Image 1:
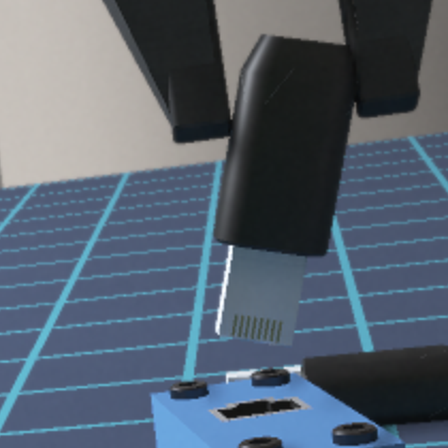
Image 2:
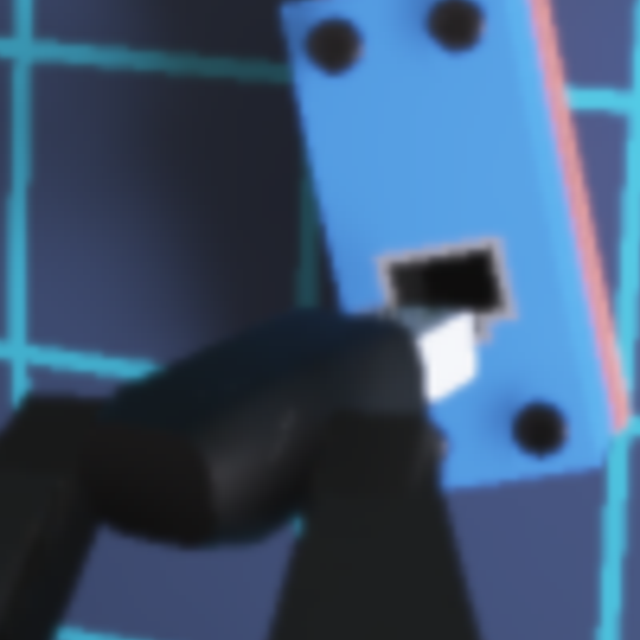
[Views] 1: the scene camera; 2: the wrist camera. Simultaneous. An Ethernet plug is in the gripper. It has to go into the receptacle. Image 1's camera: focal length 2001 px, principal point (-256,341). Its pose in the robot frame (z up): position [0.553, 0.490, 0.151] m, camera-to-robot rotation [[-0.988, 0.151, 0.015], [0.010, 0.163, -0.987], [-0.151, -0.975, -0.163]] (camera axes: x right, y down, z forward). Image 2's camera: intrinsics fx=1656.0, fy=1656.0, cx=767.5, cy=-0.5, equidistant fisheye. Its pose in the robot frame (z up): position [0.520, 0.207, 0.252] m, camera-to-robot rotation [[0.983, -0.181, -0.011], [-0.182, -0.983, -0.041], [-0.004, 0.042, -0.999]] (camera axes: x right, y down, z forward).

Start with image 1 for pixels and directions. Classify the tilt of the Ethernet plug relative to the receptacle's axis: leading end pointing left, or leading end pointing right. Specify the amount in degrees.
15.6° left
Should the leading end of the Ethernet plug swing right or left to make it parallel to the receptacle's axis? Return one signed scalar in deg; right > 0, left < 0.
15.6
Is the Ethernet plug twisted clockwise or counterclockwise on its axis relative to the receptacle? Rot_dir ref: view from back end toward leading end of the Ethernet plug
clockwise
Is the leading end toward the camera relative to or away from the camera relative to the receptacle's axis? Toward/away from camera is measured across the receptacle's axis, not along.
away
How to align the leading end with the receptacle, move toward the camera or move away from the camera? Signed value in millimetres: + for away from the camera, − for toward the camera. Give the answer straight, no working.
-3
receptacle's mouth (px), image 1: (259,409)
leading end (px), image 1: (252,338)
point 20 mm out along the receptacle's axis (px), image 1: (245,287)
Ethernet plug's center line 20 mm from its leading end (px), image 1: (274,216)
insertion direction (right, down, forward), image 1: [0.15, 0.97, 0.16]
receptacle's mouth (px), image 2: (445,287)
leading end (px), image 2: (422,338)
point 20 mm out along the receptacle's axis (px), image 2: (406,329)
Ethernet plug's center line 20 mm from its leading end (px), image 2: (325,391)
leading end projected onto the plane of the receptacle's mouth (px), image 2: (443,314)
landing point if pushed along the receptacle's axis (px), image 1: (260,404)
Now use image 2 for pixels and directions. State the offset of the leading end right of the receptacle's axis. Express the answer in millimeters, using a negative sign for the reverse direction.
0
